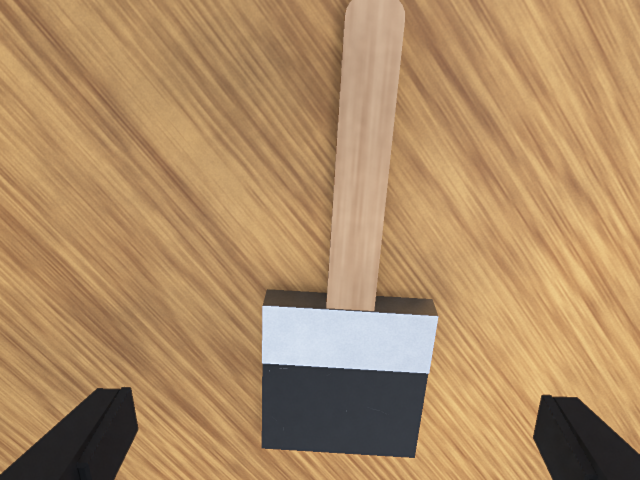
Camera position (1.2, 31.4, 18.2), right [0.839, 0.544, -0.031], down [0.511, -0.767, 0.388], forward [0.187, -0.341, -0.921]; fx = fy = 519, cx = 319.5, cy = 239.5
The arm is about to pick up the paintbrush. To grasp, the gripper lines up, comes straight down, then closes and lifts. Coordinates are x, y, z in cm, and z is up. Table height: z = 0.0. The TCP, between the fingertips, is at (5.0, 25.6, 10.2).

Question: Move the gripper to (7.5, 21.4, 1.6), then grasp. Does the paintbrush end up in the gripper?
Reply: No.

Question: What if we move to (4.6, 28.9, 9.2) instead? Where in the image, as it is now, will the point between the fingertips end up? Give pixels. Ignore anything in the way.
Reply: (417, 249)

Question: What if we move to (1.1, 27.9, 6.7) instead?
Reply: (249, 159)

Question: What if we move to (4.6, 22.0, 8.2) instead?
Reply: (243, 443)

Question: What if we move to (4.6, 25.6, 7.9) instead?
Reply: (320, 334)

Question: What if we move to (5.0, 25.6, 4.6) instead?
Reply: (334, 278)

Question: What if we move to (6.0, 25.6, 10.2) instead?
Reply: (376, 434)
